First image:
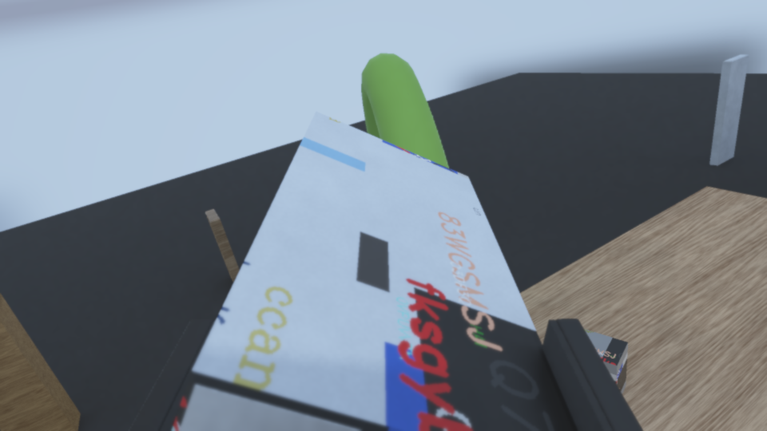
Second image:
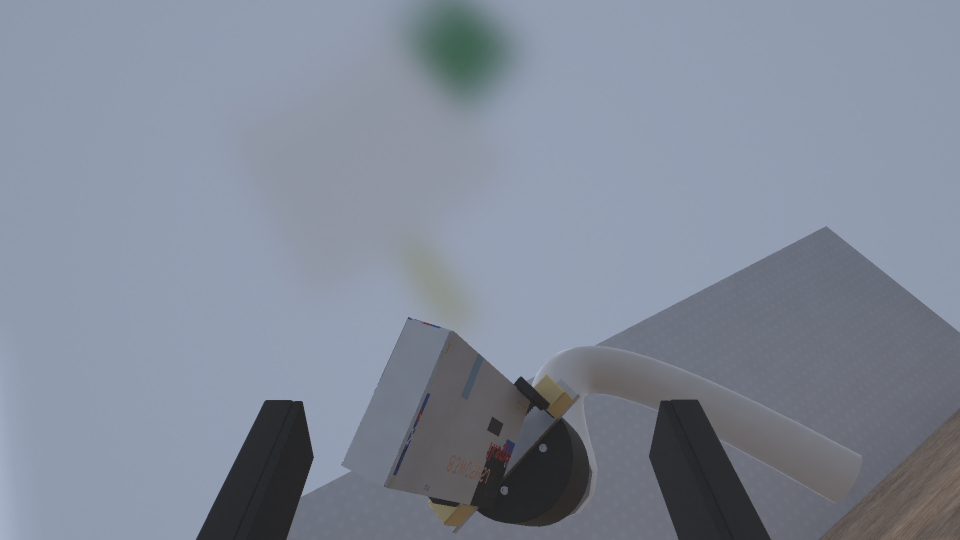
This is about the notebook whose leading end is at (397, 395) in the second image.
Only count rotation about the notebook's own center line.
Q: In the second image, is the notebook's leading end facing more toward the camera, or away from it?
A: Toward
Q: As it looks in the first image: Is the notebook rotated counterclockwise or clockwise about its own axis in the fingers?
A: Clockwise
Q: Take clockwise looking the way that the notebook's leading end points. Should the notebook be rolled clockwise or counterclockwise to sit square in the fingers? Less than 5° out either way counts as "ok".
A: Counterclockwise
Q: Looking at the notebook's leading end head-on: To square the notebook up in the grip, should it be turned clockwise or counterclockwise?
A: Clockwise
